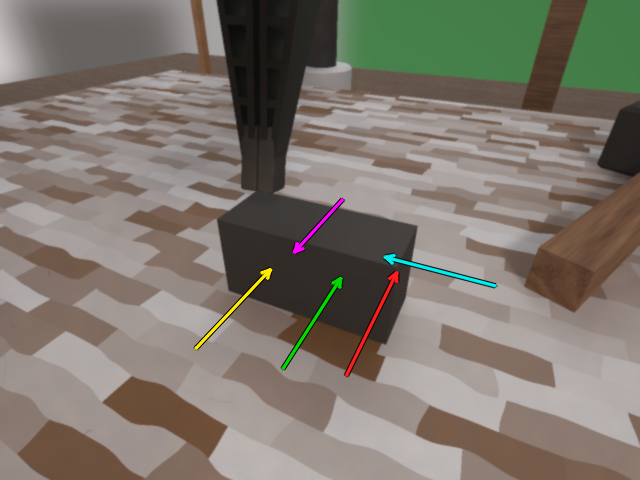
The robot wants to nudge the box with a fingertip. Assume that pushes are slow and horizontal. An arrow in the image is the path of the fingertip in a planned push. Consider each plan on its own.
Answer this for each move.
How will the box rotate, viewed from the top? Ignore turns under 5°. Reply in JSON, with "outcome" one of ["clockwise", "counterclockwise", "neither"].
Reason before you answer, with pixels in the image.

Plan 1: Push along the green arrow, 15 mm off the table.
Center of mass: (316, 260)
Path: (283, 368) to (340, 278)
Looking along the push, its line passes 12 mm right of the center of mass.
Pushing on the right turns it counterclockwise.
Answer: {"outcome": "counterclockwise"}

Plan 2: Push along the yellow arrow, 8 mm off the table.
Center of mass: (316, 260)
Path: (196, 348) to (270, 269)
Looking along the push, its line passes 22 mm left of the center of mass.
Pushing on the left turns it clockwise.
Answer: {"outcome": "clockwise"}
